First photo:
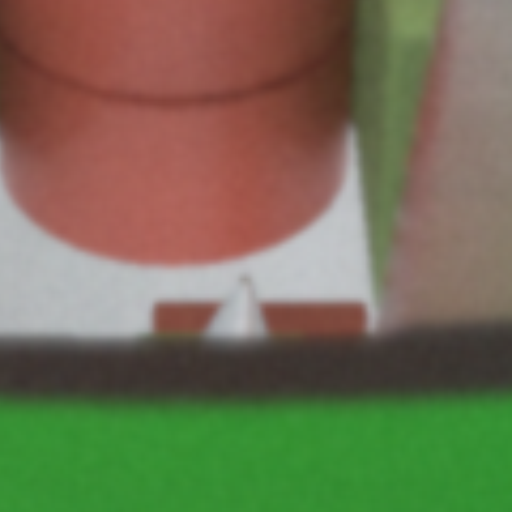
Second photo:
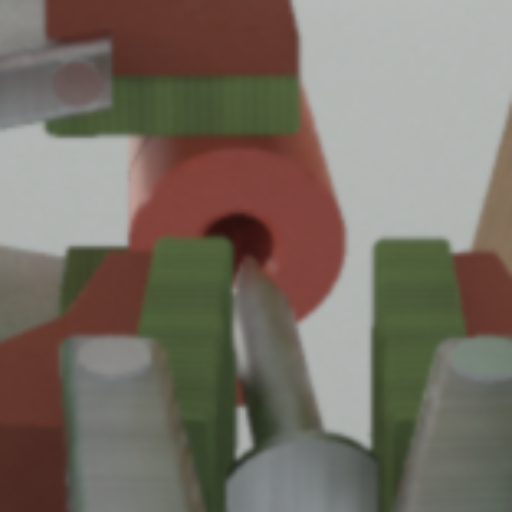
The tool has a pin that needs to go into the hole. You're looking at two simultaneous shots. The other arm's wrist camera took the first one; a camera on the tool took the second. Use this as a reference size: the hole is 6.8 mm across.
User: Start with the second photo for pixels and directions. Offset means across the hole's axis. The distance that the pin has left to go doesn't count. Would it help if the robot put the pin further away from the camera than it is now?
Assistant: Yes
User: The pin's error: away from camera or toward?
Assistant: Toward the camera.
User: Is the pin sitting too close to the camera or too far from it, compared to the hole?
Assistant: Too close
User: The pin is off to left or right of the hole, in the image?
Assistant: Right
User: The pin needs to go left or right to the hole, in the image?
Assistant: Left
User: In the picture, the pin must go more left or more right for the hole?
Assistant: More left
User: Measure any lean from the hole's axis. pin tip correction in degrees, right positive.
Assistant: 2
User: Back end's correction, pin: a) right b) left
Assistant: b
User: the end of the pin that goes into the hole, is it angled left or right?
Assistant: left
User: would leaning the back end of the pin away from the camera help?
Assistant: no
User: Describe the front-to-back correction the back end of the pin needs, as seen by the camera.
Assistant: Leaning toward the camera
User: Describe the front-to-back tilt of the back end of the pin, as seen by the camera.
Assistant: Leaning away from the camera
